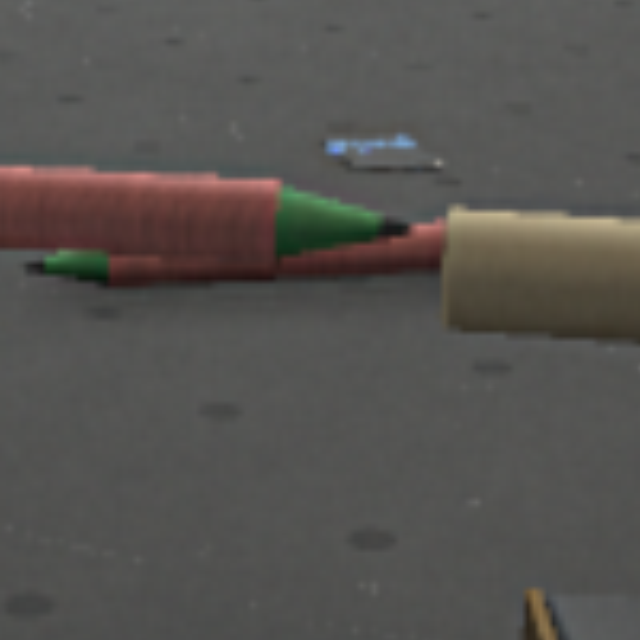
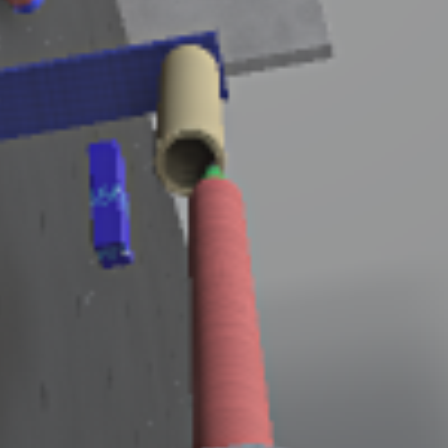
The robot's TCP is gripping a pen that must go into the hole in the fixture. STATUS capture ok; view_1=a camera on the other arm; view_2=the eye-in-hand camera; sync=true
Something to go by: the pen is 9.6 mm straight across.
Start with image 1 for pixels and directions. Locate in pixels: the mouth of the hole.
(444, 269)
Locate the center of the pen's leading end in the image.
(413, 229)
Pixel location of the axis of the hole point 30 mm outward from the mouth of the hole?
(186, 251)
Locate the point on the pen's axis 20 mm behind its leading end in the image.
(238, 220)
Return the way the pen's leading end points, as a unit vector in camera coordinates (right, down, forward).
[0.99, 0.06, -0.13]
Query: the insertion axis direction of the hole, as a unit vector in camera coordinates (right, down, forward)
[0.98, 0.07, -0.17]
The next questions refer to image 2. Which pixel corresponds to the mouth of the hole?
(189, 162)
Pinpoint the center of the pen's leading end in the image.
(212, 165)
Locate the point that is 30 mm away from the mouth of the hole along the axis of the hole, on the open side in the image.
(189, 232)
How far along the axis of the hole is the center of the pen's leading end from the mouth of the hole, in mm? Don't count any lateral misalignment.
3.8 mm
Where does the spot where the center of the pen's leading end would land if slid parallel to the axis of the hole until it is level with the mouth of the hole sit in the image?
(212, 158)
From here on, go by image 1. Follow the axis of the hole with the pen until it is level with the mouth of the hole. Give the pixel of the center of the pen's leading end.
(446, 231)
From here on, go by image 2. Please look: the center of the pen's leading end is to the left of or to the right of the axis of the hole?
Right
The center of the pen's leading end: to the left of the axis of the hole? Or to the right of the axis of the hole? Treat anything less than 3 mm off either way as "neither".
Right
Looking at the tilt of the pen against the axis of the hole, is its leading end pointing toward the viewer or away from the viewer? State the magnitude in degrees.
2 degrees toward
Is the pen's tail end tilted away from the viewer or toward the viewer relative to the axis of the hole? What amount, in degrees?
2 degrees away
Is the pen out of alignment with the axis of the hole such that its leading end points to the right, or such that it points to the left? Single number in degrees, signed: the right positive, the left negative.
0
